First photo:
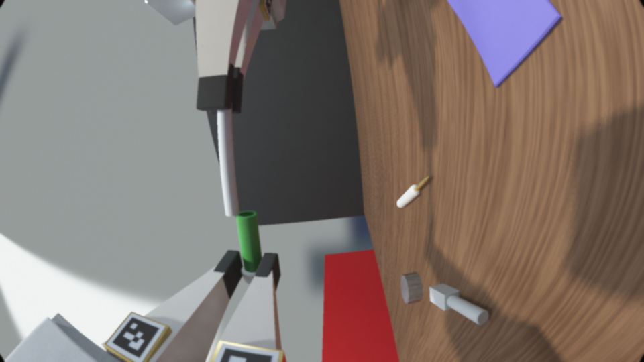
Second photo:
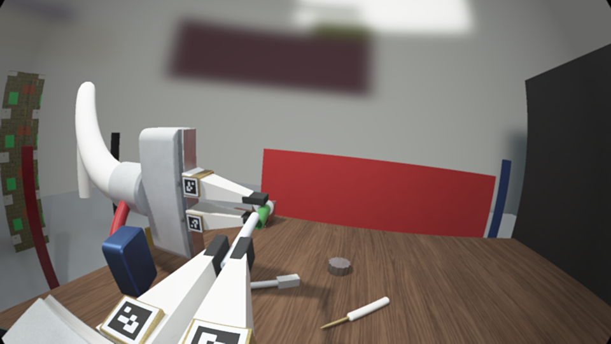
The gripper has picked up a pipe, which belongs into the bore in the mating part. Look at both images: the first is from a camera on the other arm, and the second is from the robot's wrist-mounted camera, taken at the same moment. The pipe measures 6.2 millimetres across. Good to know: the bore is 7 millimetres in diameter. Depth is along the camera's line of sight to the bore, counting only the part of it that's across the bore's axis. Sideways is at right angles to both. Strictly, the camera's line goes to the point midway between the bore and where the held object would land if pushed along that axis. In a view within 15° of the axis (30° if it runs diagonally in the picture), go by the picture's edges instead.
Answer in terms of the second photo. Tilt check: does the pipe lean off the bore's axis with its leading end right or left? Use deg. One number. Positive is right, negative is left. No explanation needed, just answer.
0

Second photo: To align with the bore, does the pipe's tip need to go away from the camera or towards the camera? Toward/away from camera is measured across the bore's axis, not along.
away

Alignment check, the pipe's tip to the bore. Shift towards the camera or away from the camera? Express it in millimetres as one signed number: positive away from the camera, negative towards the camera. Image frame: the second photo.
4.8

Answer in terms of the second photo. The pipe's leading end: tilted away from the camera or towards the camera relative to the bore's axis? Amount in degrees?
2° away
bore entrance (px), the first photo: (246, 213)
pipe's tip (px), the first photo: (232, 214)
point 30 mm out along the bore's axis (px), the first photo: (241, 144)
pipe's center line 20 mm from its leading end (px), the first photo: (227, 168)
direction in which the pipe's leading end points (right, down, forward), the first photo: [0.04, 0.99, 0.16]
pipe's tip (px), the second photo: (255, 216)
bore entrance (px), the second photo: (257, 224)
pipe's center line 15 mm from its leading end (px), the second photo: (249, 225)
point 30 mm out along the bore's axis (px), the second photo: (245, 246)
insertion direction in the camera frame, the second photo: [0.03, -0.22, 0.97]
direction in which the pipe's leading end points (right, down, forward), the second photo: [0.01, -0.20, 0.98]
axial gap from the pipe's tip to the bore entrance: 0.2 mm
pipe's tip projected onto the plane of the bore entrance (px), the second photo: (255, 216)
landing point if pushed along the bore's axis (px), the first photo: (232, 214)
